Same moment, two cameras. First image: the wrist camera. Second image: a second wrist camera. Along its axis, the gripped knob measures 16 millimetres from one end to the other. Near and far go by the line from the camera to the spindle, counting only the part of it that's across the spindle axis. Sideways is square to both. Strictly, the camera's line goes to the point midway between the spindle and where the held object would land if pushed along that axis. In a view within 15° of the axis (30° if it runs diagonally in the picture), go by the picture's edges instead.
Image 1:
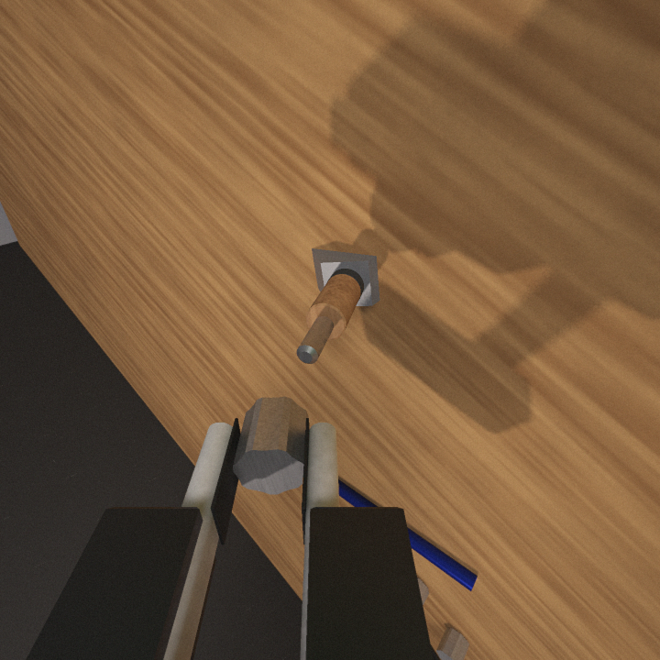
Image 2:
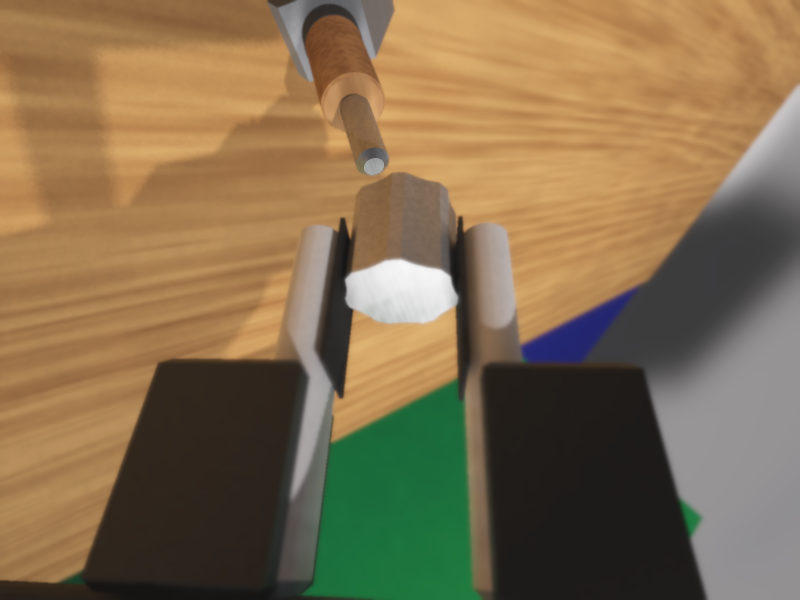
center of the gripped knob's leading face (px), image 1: [277, 418]
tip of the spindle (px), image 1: [305, 357]
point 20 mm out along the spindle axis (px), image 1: [280, 402]
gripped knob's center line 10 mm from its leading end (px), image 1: [272, 449]
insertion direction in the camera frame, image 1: [0.29, -0.51, 0.81]
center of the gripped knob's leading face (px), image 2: [404, 210]
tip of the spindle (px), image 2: [374, 166]
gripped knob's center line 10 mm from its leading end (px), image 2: [402, 259]
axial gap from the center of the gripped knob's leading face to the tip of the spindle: 19.3 mm
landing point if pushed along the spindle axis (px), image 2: [378, 137]
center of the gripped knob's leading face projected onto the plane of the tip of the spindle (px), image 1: [301, 373]

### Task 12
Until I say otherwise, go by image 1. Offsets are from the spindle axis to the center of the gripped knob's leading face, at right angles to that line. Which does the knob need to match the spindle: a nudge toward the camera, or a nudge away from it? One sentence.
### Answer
It needs a nudge toward the camera.

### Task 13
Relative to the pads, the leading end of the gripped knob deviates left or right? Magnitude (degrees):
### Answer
0°

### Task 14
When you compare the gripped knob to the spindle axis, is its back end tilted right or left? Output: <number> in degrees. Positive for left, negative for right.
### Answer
-15

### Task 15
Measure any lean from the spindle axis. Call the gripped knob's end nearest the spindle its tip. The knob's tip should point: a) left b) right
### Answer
b

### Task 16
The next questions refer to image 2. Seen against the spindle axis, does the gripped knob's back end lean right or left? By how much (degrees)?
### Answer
16° left

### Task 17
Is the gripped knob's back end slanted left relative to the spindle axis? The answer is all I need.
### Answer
yes
